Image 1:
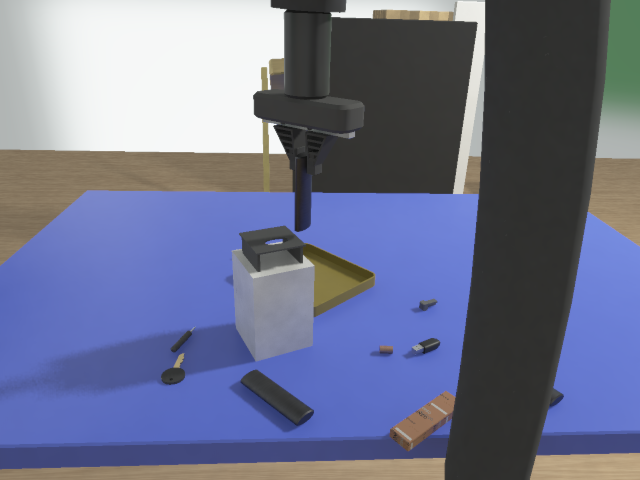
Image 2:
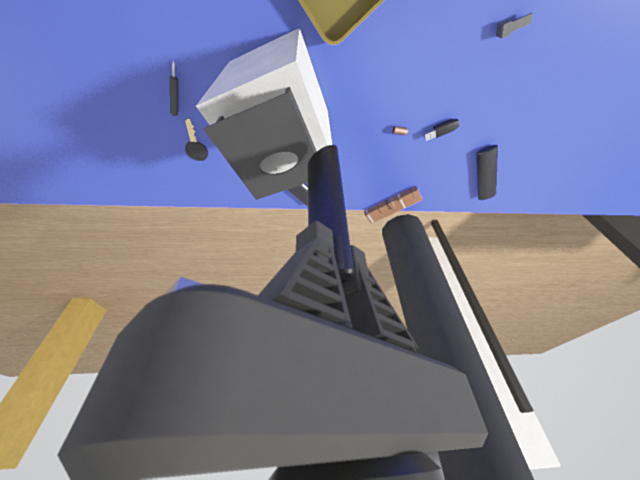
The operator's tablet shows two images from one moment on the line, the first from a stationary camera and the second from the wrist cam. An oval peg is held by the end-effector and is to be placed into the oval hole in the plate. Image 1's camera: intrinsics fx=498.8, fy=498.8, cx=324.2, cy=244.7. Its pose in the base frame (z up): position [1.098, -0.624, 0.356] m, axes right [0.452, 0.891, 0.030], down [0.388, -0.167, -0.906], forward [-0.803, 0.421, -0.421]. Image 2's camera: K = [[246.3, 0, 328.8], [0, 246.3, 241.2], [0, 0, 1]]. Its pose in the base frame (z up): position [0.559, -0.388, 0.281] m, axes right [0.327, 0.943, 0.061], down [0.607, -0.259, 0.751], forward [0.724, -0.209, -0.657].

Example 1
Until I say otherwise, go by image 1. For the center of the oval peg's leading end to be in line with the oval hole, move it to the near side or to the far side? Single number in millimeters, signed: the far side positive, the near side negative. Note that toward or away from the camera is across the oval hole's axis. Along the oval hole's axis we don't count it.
-11.9
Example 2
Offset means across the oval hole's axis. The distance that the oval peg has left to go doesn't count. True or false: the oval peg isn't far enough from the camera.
False
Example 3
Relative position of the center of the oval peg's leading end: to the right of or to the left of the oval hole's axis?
right
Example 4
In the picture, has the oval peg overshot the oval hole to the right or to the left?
It has overshot to the right.
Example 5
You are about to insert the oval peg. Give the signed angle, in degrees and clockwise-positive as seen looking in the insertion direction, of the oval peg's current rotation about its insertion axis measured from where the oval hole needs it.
-25°
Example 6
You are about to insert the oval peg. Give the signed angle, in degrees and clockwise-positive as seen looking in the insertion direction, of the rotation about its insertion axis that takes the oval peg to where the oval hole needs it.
+25°
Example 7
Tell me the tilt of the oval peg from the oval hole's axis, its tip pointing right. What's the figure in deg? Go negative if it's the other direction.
0
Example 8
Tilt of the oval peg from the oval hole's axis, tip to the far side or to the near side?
far side
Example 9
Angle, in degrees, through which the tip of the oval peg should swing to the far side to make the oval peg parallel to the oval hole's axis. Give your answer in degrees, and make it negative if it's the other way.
-6
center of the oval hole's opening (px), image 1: (276, 240)
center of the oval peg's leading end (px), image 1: (302, 228)
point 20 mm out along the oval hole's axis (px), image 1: (276, 223)
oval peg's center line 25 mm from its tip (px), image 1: (303, 207)
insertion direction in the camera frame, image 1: [-0.03, 0.91, 0.42]
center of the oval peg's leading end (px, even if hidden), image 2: (322, 157)
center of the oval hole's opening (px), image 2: (278, 163)
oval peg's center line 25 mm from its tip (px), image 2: (323, 184)
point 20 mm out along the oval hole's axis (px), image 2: (276, 181)
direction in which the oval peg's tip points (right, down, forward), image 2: [-0.06, -0.82, 0.57]
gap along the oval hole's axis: 10.3 mm
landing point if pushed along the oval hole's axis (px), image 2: (321, 148)
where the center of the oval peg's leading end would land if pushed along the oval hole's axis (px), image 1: (302, 236)
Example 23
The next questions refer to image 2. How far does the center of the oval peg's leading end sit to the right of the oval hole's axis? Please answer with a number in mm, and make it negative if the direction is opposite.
27.7
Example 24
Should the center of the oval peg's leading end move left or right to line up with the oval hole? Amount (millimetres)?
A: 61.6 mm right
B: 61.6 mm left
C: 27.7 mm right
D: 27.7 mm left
D
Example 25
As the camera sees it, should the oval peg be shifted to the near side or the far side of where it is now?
the far side
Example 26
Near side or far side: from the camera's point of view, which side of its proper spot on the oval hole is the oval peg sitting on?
Near side
